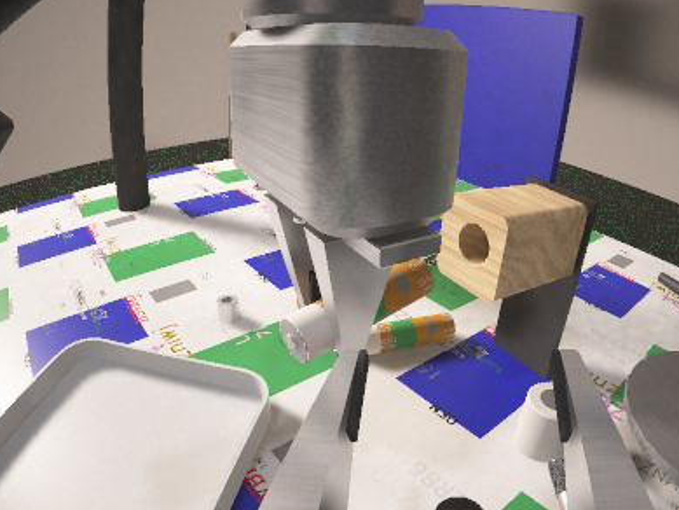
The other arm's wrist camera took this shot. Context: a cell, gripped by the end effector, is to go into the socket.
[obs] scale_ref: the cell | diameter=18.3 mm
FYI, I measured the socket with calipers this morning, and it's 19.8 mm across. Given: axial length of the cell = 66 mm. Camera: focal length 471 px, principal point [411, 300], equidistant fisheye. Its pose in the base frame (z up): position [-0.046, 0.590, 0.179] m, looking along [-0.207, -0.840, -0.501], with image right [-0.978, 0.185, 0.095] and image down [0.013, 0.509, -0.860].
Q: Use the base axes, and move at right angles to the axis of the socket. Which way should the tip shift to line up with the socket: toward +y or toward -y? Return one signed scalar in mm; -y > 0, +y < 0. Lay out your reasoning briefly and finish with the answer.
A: Move toward the bottom of the picture ≈ -7.7 mm, along [-0.23, 0.48, -0.85]
Move away from the viewer ≈ -2.6 mm, along [0.37, -0.76, -0.53]
y: -7.7 × 0.48 + -2.6 × -0.76 = -1.7 mm
Final answer: +1.7
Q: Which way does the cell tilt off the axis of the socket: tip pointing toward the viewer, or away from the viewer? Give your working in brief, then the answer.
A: If it were straight, the cell would be seen about 55° from end-on
It's seen about 51° from end-on
Its back end leans 55 - 51 = 4° toward the viewer, so its tip points away from the viewer
Final answer: away
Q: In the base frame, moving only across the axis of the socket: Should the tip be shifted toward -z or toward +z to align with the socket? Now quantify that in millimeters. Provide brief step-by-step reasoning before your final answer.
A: Move toward the bottom of the picture ≈ -7.7 mm, along [-0.23, 0.48, -0.85]
Move away from the viewer ≈ -2.6 mm, along [0.37, -0.76, -0.53]
z: -7.7 × -0.85 + -2.6 × -0.53 = 7.9 mm
Final answer: 7.9 mm +z
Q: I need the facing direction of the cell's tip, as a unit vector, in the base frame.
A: [-0.81, -0.57, 0.11]
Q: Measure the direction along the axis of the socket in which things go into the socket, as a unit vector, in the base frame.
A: [-0.90, -0.43, 0.00]
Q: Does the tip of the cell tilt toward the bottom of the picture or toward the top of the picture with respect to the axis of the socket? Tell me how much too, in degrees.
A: 10° up
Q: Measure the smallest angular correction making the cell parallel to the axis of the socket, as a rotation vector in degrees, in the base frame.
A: [3, -6, -9]
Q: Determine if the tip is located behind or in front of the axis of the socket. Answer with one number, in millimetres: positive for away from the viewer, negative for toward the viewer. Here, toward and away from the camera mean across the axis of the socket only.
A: +2.6
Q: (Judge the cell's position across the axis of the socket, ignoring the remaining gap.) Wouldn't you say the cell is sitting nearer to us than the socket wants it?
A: No
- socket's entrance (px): [473, 244]
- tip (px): [418, 275]
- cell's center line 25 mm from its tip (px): [375, 297]
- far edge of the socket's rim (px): [460, 247]
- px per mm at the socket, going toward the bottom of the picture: 2.1
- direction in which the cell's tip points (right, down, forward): [0.70, -0.39, 0.60]
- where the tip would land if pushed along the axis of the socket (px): [473, 261]
